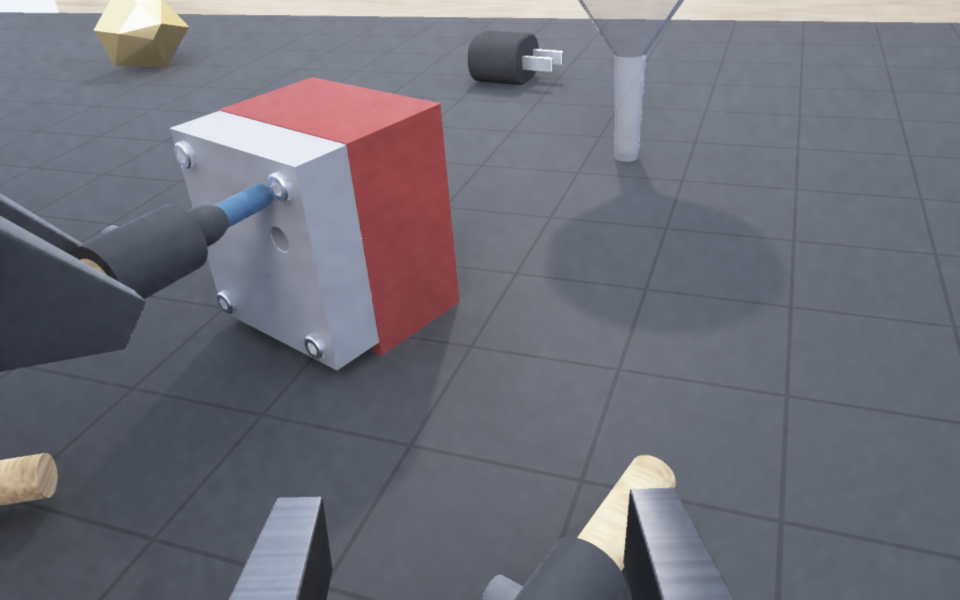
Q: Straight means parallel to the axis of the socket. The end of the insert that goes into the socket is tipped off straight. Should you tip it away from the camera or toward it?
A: toward
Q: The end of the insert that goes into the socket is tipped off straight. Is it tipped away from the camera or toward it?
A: away
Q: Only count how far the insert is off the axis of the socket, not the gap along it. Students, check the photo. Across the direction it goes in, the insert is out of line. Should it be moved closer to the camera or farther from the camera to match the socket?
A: Farther
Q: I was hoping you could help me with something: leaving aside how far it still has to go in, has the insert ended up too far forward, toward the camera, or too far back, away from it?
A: forward
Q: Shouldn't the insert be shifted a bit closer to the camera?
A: No
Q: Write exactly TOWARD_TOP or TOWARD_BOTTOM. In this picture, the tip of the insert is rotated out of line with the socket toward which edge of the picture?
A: TOWARD_TOP
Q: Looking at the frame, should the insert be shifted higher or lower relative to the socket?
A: Lower
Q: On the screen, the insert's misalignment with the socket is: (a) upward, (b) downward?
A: (a) upward
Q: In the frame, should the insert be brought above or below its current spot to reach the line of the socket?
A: Below
